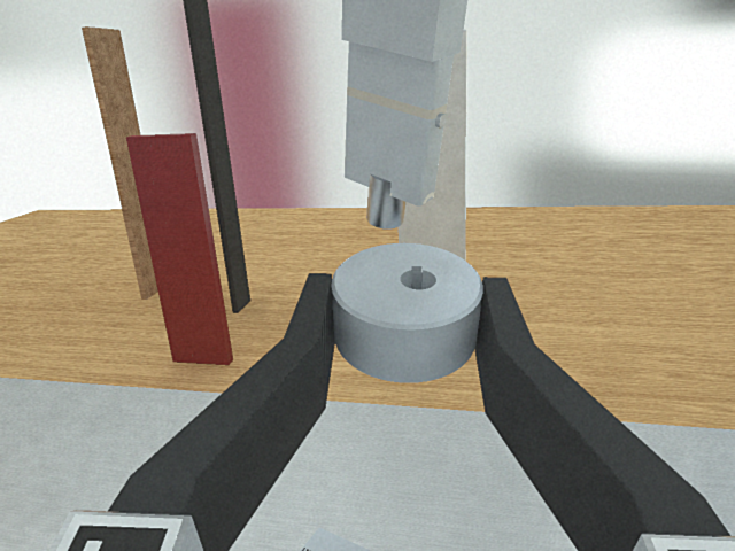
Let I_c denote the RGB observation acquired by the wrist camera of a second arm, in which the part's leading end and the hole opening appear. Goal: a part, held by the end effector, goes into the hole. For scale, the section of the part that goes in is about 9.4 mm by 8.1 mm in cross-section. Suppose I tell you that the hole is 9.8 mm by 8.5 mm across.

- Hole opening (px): (418, 279)
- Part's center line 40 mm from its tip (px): (402, 18)
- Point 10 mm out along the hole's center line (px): (420, 242)
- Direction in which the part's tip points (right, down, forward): [-0.06, 0.81, 0.58]
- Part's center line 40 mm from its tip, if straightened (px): (387, 16)
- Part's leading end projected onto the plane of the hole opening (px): (384, 282)
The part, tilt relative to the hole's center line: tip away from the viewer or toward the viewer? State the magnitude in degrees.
Away, 2.2°
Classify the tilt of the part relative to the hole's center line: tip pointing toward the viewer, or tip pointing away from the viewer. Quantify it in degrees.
Away, 2.2°
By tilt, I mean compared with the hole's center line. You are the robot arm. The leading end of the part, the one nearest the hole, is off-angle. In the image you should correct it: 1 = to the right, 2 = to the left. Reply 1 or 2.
1
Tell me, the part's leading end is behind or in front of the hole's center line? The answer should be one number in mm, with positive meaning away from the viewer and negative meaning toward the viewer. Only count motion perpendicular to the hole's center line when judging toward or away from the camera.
-2
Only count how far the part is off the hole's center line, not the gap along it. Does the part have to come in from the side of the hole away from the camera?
No
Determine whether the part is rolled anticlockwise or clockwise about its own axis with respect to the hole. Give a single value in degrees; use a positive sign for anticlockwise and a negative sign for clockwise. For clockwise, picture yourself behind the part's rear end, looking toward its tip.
-35.6
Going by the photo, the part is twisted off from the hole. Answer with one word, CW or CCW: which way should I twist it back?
CCW
